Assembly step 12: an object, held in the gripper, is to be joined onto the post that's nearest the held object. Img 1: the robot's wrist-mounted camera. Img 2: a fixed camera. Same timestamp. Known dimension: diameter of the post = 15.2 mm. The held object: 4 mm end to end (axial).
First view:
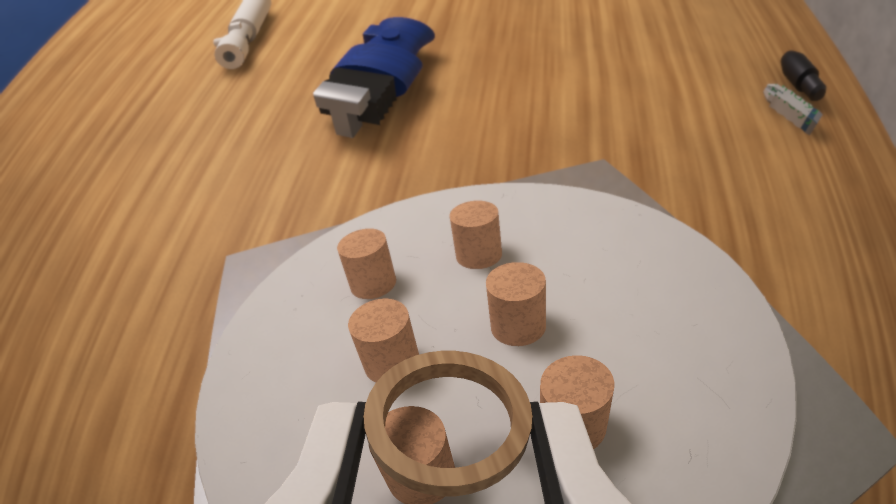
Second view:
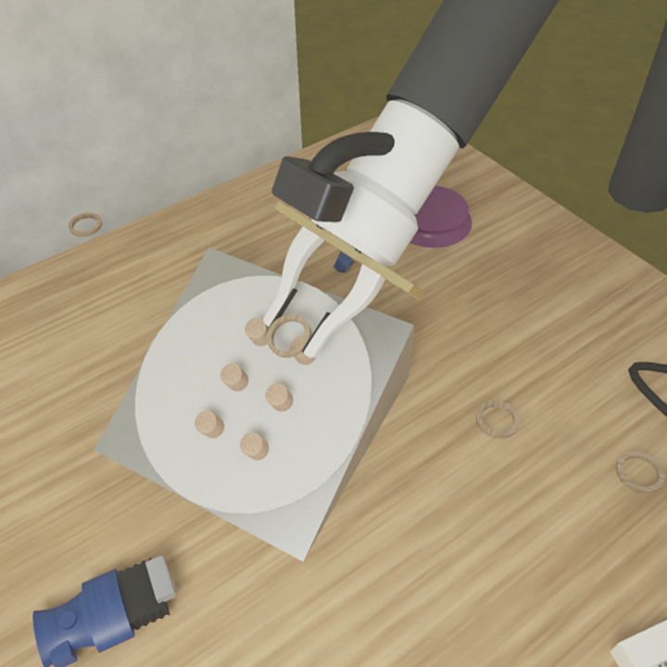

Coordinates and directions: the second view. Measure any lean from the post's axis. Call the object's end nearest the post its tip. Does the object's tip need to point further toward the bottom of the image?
No
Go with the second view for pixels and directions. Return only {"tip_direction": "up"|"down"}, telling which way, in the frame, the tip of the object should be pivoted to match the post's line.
{"tip_direction": "up"}
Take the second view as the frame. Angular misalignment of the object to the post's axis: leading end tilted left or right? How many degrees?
6° right
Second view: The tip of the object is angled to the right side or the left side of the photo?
It is angled to the right side.
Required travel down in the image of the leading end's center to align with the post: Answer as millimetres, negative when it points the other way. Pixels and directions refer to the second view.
+5.8
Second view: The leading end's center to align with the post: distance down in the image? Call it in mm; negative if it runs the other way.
+5.8
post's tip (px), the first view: (406,437)
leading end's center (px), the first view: (447,424)
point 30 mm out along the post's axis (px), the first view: (367,328)
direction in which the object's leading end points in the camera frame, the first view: [0.00, 0.81, 0.59]
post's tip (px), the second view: (300,346)
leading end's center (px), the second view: (290,337)
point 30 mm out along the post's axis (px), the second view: (289,330)
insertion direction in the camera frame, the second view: [0.20, 0.34, 0.92]
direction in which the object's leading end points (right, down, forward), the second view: [0.30, 0.42, 0.86]
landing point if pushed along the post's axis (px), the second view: (291,339)
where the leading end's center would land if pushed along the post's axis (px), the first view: (450,435)
